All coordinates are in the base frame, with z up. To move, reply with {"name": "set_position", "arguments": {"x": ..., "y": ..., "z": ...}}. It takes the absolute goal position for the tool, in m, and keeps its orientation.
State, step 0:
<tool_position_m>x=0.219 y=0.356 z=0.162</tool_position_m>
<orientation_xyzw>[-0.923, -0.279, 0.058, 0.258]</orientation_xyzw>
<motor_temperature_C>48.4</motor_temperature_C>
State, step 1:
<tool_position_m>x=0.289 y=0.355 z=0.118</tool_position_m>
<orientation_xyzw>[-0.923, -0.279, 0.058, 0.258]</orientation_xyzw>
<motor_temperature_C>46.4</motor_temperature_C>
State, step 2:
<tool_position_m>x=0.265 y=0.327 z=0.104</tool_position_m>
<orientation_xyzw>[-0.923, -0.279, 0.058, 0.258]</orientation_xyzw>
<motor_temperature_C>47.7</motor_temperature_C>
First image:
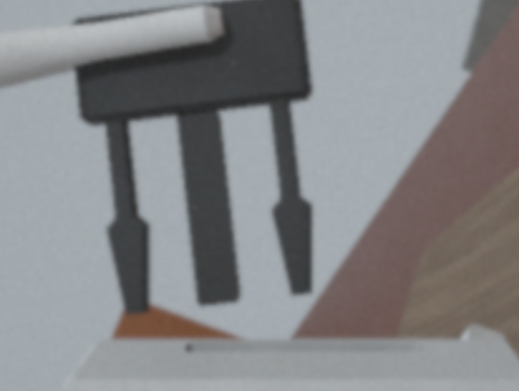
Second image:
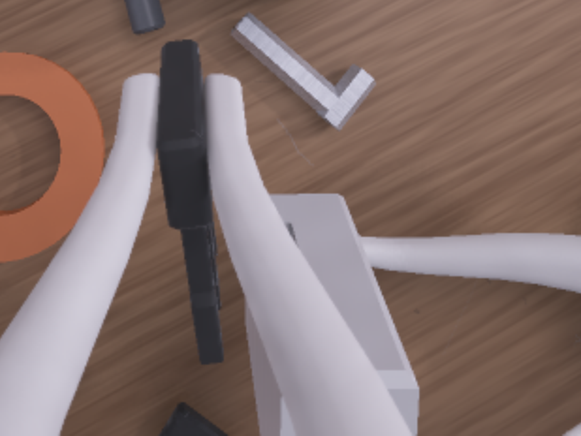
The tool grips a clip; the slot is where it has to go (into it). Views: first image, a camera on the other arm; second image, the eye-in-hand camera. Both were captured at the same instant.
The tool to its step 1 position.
{"name": "set_position", "arguments": {"x": 0.289, "y": 0.355, "z": 0.118}}
